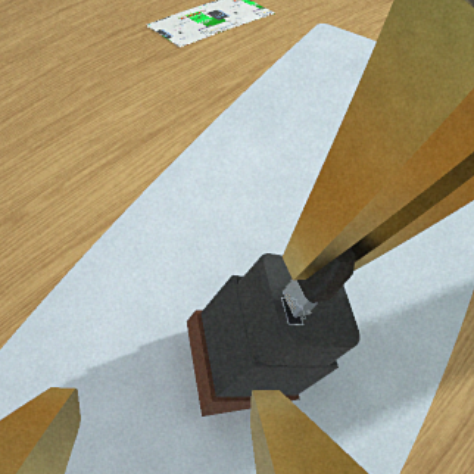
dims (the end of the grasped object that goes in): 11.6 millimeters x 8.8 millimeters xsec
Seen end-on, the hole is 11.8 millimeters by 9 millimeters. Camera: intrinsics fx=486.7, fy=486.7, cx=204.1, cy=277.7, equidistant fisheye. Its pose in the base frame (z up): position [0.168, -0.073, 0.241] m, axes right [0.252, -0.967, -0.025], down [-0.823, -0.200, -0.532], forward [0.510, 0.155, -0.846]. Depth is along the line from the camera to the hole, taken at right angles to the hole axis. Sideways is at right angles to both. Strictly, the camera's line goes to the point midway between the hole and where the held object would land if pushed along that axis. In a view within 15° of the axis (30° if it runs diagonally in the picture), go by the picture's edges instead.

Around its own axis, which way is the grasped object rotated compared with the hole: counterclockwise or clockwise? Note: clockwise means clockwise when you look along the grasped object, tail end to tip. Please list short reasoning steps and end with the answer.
Across its tip, its midline runs from [288, 291] to [300, 316]
Matched to the hole, that would run from [291, 291] to [298, 316]
So it's rolled about 10° counterclockwise
Answer: Counterclockwise
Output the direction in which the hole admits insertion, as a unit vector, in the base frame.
[-0.18, 0.41, -0.90]
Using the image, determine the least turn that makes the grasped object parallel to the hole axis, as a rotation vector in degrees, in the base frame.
[8, 3, 0]
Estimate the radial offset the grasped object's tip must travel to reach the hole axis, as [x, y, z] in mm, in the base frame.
[1.2, -2.3, -1.3]
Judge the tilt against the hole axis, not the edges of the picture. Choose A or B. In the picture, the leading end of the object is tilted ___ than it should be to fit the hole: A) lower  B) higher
A
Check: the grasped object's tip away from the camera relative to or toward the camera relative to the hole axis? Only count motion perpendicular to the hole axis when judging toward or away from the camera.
Toward
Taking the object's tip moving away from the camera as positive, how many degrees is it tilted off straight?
7°
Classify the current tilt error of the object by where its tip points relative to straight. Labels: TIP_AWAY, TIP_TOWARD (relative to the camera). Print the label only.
TIP_AWAY
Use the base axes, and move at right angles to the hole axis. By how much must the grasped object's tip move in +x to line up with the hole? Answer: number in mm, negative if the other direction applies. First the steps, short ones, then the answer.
Move down in the image ≈ 1.6 mm, along [-0.52, -0.81, -0.27]
Move away from the camera ≈ 2.5 mm, along [0.83, -0.42, -0.36]
x: 1.6 × -0.52 + 2.5 × 0.83 = 1.2 mm
Answer: 1.2
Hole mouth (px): [292, 311]
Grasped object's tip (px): [294, 303]
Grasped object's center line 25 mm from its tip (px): [324, 267]
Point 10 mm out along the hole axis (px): [306, 298]
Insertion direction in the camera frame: [-0.42, 0.54, 0.73]
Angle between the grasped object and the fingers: 9 degrees
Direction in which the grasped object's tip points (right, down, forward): [-0.28, 0.55, 0.79]
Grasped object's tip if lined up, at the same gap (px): [300, 303]
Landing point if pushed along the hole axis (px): [286, 311]
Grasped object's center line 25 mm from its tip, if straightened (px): [332, 268]
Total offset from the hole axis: 2.9 mm
